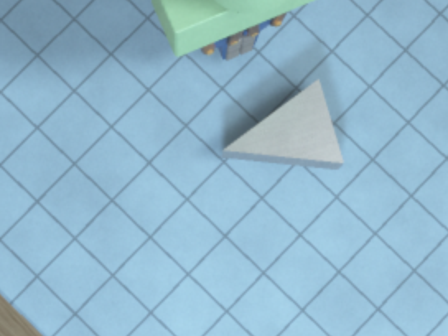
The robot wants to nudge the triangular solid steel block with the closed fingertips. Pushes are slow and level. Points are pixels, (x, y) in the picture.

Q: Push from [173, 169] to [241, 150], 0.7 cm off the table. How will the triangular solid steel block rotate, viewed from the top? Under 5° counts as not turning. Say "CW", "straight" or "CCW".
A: straight
